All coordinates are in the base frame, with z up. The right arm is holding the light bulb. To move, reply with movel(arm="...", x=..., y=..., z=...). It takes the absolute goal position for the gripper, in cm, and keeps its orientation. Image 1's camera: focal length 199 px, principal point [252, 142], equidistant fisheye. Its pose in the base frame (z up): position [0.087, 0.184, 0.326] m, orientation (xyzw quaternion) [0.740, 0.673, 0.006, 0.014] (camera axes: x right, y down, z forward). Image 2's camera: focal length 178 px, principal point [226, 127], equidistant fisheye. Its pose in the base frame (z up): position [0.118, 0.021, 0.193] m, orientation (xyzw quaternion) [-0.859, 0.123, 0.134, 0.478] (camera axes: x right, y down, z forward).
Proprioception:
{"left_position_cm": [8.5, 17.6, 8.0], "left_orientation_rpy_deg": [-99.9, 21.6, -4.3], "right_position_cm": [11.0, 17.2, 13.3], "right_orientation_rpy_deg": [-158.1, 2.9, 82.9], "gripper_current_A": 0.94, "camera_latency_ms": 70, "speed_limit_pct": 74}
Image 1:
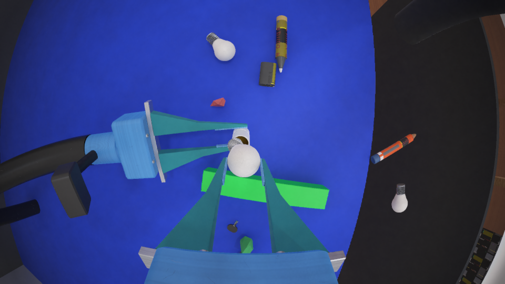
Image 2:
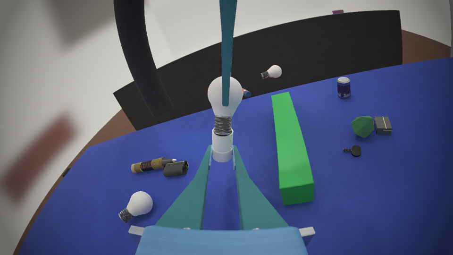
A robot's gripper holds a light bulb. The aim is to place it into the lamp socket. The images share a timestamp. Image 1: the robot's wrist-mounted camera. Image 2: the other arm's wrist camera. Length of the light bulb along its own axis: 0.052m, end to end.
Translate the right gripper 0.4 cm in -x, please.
movel(arm="right", x=10.6, y=17.2, z=13.3)
